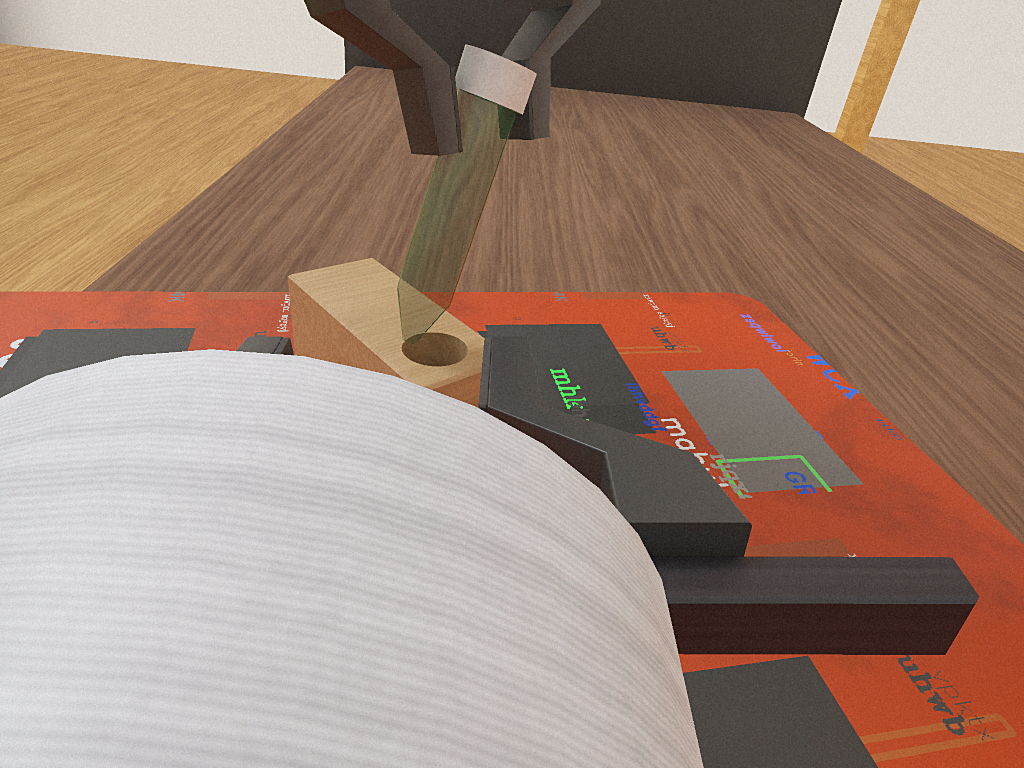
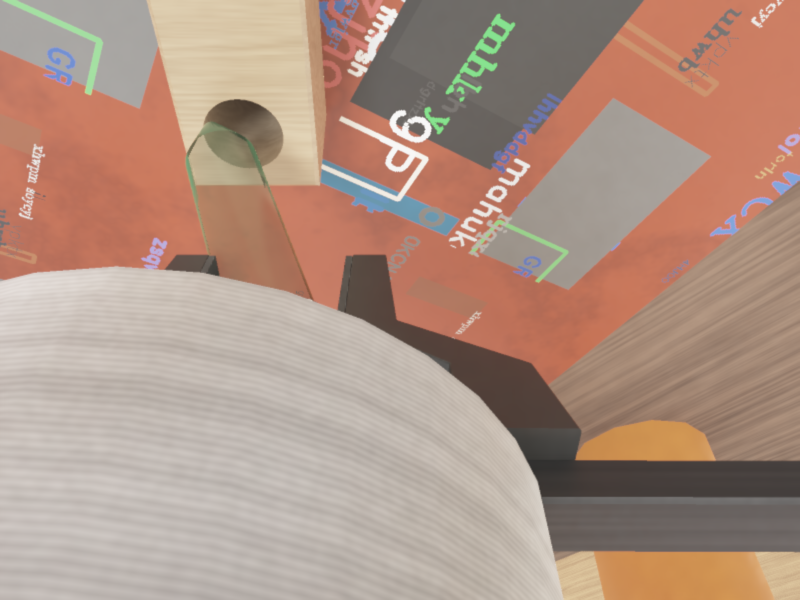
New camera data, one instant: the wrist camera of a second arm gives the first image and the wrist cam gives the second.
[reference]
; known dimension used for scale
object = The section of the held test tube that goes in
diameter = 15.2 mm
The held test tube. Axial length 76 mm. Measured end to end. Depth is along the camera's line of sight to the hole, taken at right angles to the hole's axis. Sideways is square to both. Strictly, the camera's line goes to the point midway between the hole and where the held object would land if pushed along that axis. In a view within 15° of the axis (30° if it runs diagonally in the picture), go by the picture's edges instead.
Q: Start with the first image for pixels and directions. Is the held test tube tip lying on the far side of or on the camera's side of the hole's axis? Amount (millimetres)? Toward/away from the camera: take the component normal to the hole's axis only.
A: 1 mm to the camera's side

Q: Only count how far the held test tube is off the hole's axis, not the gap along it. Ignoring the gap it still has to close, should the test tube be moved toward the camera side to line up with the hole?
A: No

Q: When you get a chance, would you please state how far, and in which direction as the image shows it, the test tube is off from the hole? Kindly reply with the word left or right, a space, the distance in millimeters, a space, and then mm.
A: left 7 mm

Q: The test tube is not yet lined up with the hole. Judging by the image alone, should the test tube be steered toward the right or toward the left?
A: Toward the right

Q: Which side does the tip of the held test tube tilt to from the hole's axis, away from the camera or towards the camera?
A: Towards

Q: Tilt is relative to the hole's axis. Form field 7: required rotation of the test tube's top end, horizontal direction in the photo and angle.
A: Left, 16°

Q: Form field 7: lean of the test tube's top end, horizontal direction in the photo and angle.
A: Right, 16°
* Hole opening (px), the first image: (434, 348)
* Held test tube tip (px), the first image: (409, 340)
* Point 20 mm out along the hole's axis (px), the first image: (437, 284)
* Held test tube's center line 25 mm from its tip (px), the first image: (436, 256)
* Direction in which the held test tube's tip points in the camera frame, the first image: [-0.35, 0.87, 0.34]
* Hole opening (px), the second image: (243, 135)
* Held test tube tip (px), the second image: (211, 129)
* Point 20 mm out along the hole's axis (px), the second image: (231, 185)
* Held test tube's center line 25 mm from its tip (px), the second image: (231, 192)
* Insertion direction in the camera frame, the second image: [-0.03, -0.73, 0.69]
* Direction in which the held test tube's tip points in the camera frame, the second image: [-0.36, -0.69, 0.63]
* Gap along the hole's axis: 3 mm
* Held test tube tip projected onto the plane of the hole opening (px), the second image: (213, 122)
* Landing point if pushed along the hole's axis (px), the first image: (409, 349)

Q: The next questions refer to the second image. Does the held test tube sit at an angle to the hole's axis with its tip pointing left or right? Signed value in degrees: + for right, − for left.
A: -18
